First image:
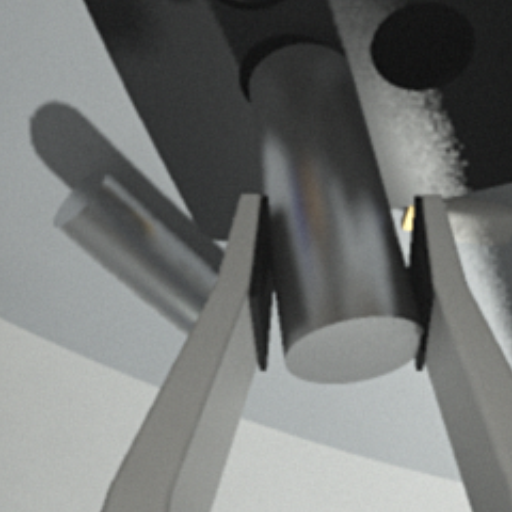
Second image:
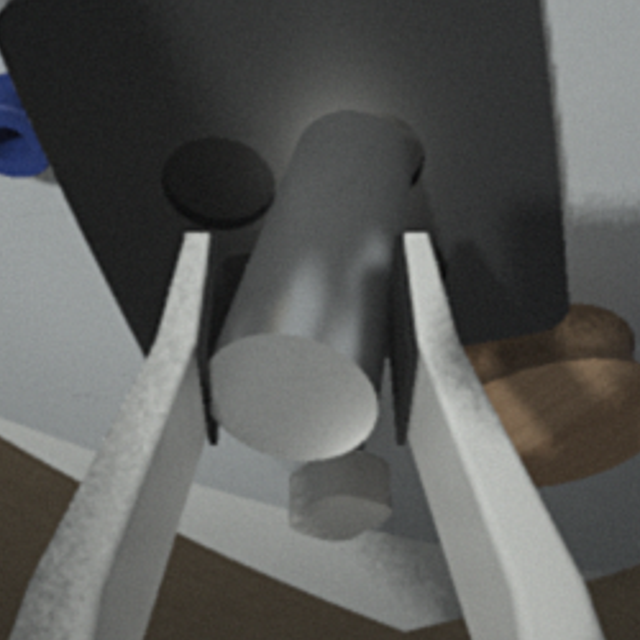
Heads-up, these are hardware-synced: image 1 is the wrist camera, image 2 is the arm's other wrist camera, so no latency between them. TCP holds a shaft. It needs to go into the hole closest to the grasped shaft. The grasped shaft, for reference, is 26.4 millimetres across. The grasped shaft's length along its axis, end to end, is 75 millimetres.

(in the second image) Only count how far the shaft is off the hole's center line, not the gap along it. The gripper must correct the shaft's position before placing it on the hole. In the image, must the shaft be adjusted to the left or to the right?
To the right
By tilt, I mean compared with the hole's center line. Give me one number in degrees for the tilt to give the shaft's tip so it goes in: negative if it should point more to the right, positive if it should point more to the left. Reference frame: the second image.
+7°
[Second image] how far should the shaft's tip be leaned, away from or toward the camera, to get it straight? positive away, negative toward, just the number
-7°
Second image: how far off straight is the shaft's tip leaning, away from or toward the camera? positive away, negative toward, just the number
+7°
